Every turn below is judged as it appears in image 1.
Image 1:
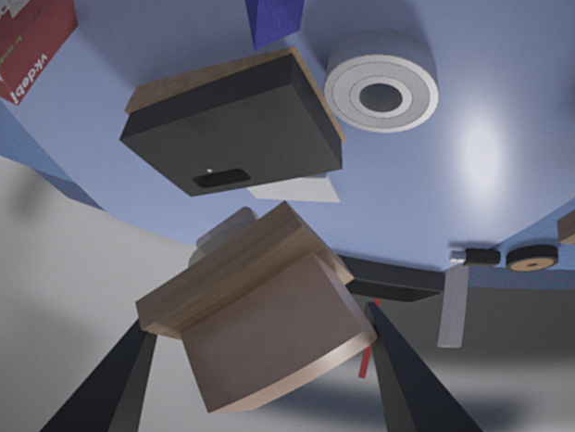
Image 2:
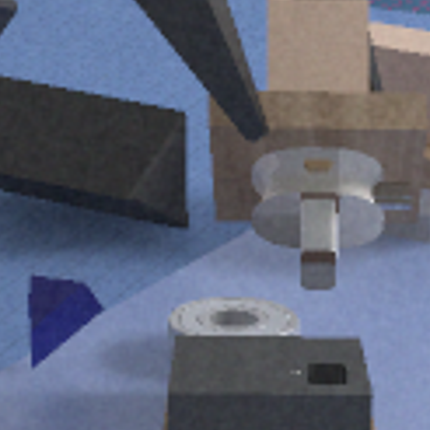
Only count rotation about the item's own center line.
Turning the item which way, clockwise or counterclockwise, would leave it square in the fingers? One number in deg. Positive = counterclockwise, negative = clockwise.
-30
